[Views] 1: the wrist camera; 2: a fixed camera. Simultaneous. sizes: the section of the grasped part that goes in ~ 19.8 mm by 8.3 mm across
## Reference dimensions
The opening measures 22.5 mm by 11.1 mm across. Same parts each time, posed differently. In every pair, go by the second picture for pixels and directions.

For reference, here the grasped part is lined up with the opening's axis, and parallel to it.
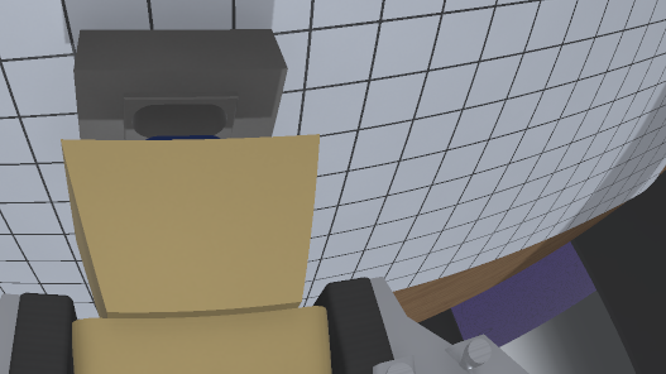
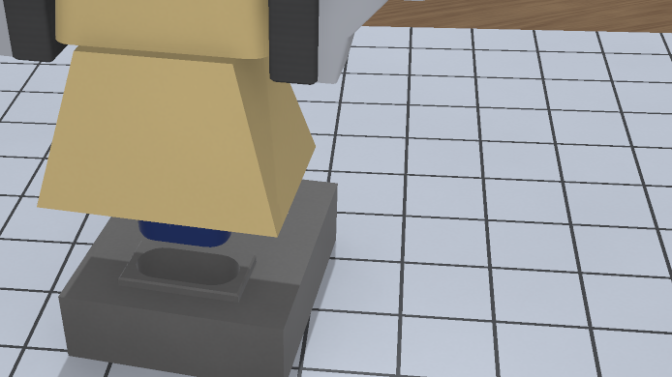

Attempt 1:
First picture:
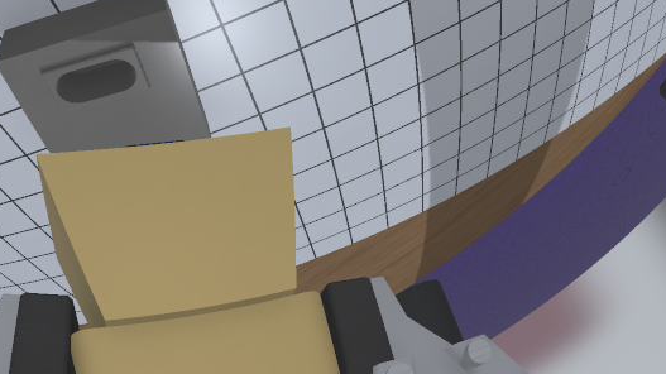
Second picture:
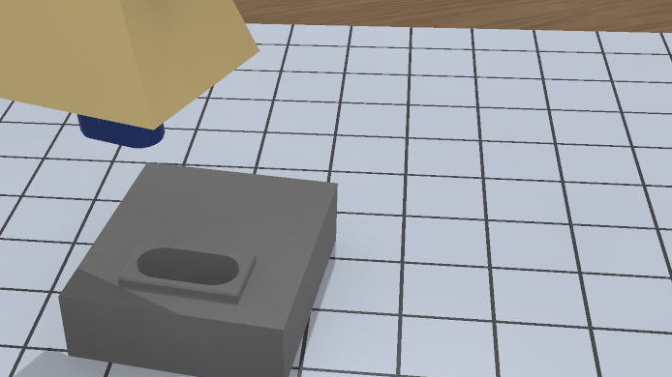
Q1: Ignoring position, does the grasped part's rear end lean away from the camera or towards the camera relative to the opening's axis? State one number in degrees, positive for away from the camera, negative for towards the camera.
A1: 2
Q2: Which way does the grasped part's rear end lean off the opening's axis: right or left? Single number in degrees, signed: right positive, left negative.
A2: -5
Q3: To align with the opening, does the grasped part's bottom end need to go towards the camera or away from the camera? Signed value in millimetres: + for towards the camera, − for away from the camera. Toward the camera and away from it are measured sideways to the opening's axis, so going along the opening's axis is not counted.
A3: 8
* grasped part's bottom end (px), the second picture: (122, 134)
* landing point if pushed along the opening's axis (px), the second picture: (135, 249)
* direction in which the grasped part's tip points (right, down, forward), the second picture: [0.13, 0.81, 0.58]

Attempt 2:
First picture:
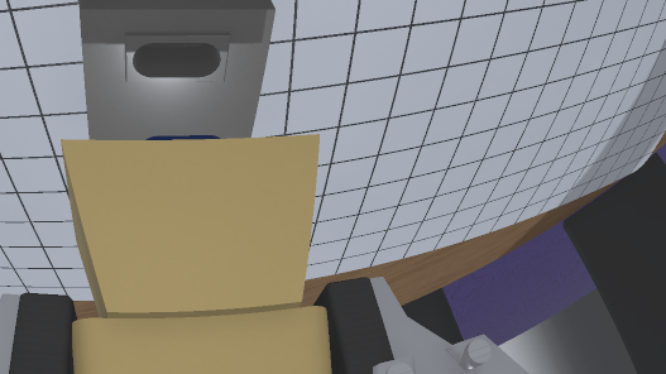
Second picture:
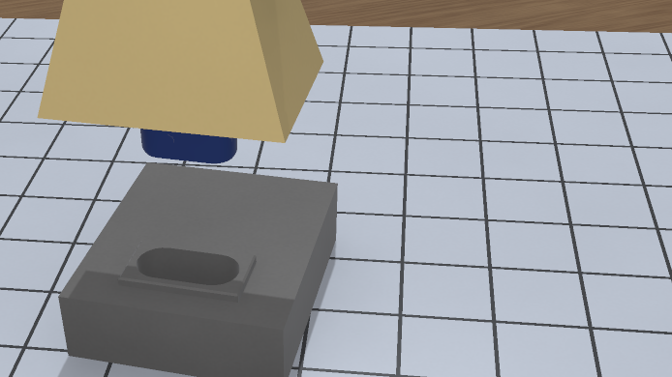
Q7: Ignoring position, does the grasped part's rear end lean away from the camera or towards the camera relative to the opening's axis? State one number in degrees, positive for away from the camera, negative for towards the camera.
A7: 0
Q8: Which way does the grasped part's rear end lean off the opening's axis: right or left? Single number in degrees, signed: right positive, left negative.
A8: 0
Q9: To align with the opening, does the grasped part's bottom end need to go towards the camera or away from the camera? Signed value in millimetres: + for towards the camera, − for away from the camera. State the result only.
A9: 5
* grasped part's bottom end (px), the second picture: (189, 151)
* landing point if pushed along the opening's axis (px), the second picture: (196, 250)
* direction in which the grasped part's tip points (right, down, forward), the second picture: [0.05, 0.80, 0.60]

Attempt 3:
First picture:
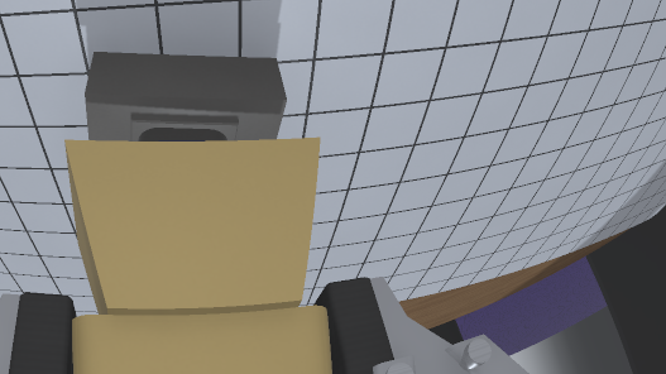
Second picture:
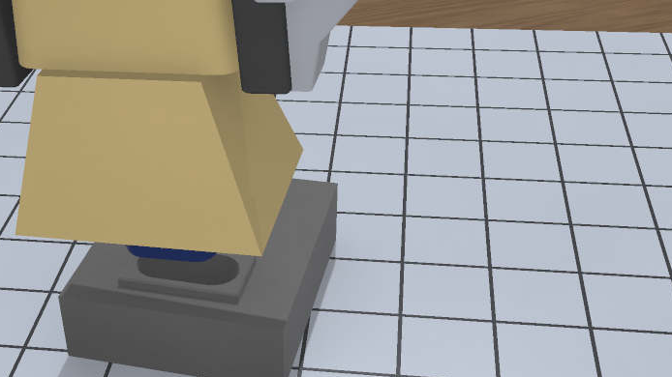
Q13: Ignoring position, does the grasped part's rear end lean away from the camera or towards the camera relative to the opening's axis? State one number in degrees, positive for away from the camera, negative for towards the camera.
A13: -3
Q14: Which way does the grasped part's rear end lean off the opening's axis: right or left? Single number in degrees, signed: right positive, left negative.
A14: -4
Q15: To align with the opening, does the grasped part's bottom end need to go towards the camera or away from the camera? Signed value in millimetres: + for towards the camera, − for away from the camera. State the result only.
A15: -7
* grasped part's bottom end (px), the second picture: (173, 247)
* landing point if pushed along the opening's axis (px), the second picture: (176, 288)
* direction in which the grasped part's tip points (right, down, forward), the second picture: [0.12, 0.76, 0.64]
